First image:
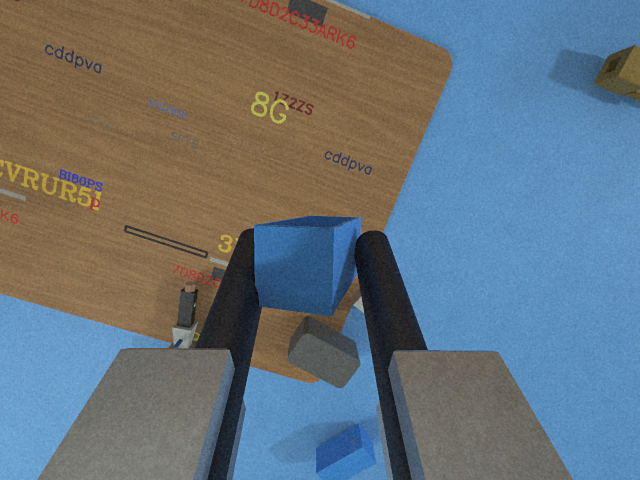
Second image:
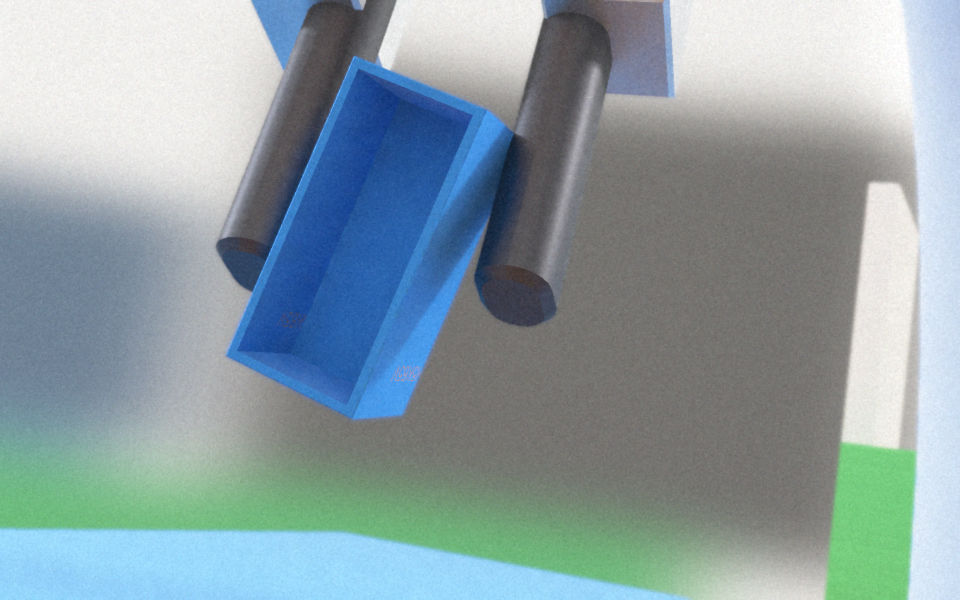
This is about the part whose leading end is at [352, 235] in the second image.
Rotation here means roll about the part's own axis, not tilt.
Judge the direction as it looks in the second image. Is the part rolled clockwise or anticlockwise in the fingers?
clockwise
